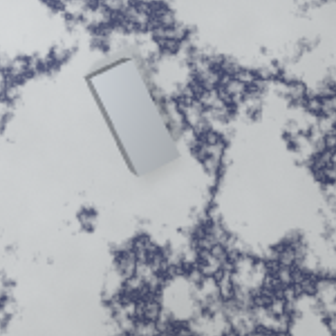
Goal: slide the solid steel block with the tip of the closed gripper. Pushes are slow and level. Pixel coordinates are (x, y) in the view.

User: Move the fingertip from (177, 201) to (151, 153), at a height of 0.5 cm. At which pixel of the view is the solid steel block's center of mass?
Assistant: (130, 115)

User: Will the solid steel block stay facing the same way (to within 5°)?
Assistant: Yes
